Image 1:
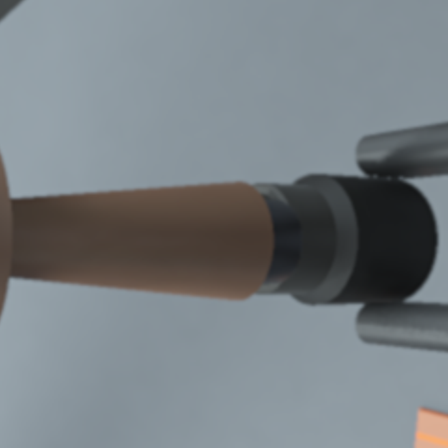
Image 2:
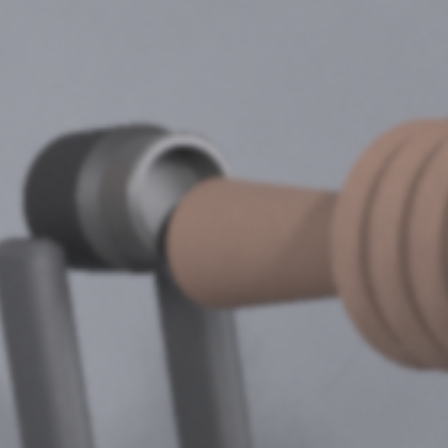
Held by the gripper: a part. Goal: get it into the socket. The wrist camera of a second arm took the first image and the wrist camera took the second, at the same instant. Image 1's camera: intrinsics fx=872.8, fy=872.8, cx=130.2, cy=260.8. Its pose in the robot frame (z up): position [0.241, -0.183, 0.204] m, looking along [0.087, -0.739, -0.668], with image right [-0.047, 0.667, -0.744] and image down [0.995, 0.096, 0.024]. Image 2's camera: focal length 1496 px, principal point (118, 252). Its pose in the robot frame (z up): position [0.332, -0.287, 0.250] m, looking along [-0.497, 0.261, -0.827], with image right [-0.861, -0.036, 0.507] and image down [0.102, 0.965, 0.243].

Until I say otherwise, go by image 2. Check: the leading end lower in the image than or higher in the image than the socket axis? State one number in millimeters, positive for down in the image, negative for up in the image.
5.0

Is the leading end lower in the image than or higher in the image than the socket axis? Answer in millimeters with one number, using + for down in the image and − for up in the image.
5.0

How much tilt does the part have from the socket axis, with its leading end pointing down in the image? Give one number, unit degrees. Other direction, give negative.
0

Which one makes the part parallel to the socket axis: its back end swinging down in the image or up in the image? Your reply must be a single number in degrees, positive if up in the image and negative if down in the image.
0

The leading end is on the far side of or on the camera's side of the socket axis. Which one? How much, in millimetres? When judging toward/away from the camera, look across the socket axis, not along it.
Far side, 0.4 mm
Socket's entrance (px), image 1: (256, 238)
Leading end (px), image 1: (276, 241)
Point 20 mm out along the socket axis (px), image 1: (111, 236)
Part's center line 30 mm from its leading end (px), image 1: (38, 238)
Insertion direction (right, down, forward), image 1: [0.88, 0.00, 0.47]
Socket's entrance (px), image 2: (185, 197)
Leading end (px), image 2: (193, 244)
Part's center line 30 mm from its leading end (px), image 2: (378, 244)
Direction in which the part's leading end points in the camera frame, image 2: [-0.50, -0.01, 0.87]
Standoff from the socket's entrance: 0.7 mm
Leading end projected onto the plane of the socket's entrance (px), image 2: (190, 244)
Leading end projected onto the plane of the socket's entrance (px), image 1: (281, 241)
